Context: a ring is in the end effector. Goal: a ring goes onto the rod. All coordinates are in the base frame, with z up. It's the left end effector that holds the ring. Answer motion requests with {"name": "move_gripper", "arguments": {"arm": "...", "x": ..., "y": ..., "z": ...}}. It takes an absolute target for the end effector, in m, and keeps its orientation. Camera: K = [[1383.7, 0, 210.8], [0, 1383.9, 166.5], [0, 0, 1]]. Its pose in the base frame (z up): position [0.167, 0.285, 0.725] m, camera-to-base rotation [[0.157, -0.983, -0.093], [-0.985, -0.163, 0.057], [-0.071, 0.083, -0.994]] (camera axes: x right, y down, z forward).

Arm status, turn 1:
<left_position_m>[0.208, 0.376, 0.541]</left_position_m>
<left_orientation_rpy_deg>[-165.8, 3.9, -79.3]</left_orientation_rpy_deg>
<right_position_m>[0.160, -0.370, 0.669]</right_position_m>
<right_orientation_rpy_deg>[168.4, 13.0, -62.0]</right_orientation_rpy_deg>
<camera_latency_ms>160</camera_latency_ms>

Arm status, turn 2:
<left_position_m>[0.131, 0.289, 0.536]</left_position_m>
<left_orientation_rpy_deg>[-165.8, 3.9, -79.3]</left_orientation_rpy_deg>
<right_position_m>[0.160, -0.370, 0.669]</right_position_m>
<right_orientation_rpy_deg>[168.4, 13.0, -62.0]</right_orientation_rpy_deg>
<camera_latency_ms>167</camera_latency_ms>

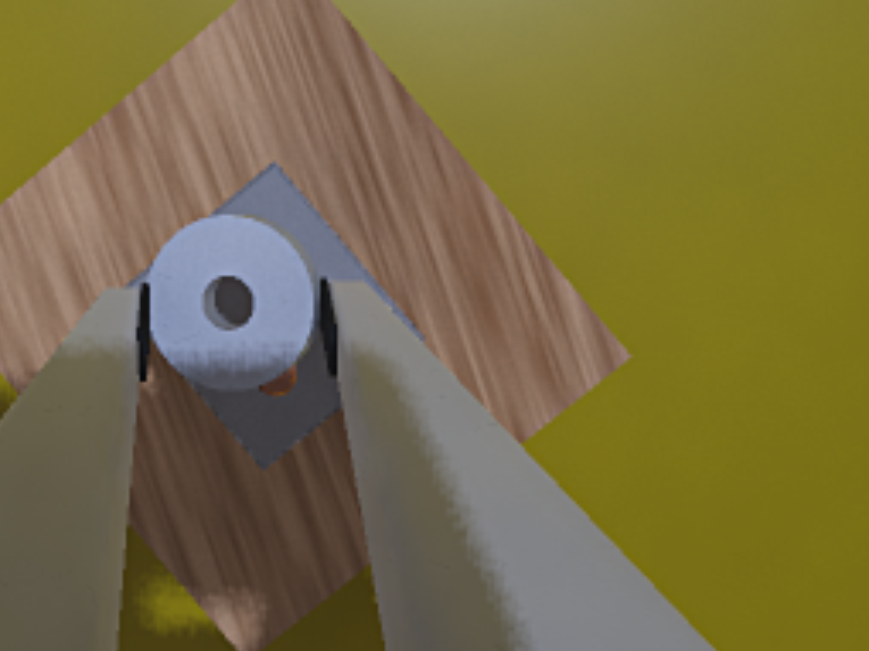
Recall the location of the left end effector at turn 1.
[0.208, 0.376, 0.541]
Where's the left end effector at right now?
[0.131, 0.289, 0.536]
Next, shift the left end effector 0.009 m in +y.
{"name": "move_gripper", "arguments": {"arm": "left", "x": 0.131, "y": 0.298, "z": 0.536}}
